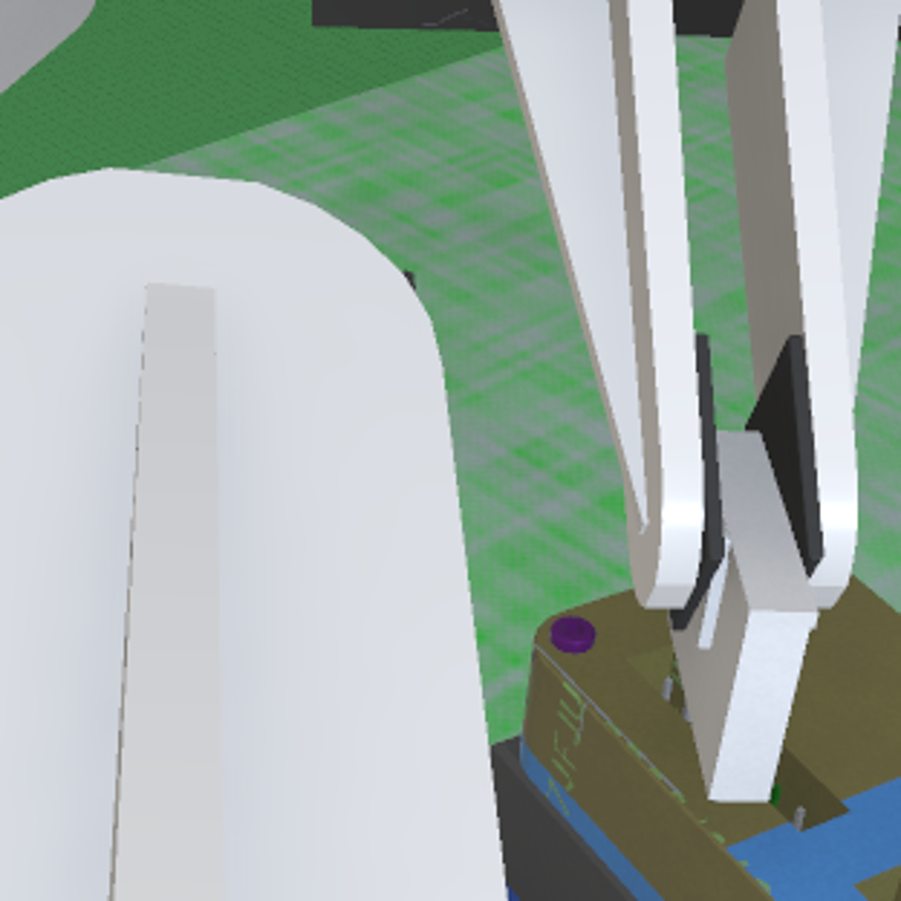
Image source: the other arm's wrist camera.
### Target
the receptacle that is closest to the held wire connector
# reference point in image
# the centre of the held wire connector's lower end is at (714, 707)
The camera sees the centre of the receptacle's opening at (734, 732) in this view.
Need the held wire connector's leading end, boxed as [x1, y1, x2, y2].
[666, 620, 767, 804]

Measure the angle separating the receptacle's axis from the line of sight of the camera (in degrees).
50.0

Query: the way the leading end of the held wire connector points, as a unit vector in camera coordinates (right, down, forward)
[-0.08, 0.81, 0.58]

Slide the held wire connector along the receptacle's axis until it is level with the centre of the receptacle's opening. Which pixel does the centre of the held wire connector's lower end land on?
(713, 713)

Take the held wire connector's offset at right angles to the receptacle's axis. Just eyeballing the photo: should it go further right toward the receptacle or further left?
It should go further right.

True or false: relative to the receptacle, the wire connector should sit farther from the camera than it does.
False

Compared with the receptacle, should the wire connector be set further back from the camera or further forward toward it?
Further forward

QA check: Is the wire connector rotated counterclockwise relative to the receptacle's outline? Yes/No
No

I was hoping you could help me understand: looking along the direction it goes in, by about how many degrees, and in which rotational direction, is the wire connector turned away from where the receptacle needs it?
28.1° clockwise

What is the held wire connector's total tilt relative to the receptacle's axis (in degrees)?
0.8
